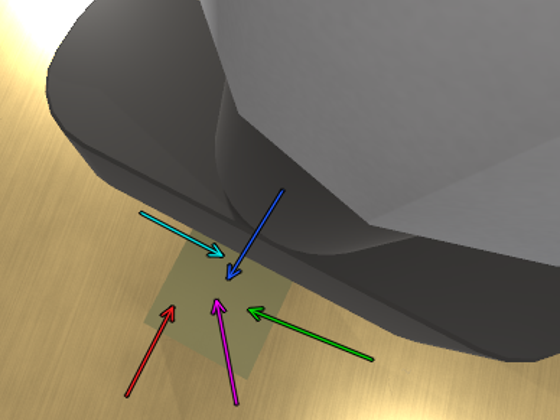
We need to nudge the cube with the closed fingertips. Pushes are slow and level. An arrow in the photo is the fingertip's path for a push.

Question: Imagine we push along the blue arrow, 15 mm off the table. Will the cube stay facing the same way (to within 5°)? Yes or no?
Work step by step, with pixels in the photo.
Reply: The push goes from (282, 190) to (228, 278).
In the photo, it goes mostly down.
The center of mass is at (217, 296).
The push's line passes through the center of mass.
Pushing down, through the center of mass, slides it with almost no turn.
Answer: Yes
